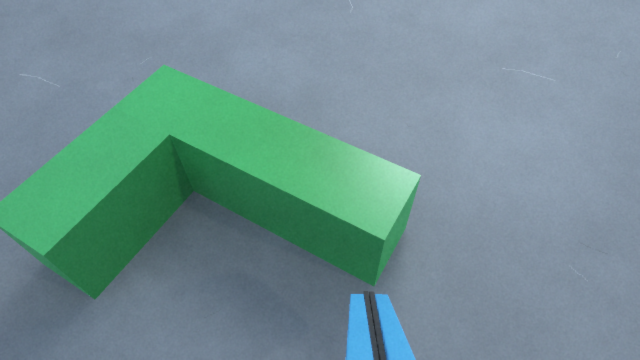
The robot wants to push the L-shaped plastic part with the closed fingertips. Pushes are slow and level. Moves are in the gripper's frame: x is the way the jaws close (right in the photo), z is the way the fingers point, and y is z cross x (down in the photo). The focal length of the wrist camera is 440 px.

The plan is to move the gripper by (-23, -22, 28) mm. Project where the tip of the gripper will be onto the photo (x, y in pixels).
(286, 196)

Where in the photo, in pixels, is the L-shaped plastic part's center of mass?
(212, 179)

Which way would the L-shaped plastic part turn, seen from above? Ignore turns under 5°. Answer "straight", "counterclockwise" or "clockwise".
counterclockwise

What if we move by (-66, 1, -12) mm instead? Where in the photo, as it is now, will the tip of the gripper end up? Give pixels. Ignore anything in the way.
(82, 346)

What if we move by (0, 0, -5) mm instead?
(369, 328)

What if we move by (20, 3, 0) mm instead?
(447, 328)
